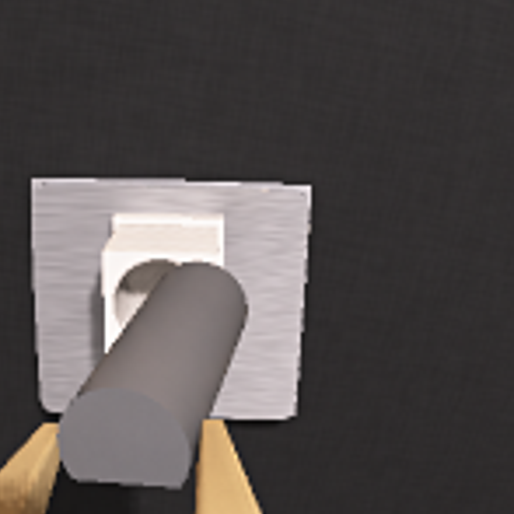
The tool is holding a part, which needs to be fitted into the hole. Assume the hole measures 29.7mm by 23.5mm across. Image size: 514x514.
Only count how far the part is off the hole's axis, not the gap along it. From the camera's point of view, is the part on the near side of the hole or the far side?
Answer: The near side.
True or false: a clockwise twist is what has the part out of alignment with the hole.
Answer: False
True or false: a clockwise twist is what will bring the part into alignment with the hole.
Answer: True
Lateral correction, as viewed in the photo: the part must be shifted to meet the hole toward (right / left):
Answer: Left
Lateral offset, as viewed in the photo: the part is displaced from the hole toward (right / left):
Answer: Right
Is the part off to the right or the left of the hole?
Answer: It's off to the right.
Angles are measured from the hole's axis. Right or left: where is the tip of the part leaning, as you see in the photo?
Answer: right
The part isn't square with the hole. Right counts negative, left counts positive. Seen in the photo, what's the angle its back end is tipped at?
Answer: 9°
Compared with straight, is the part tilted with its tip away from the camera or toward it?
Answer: It's tilted with its tip toward the camera.
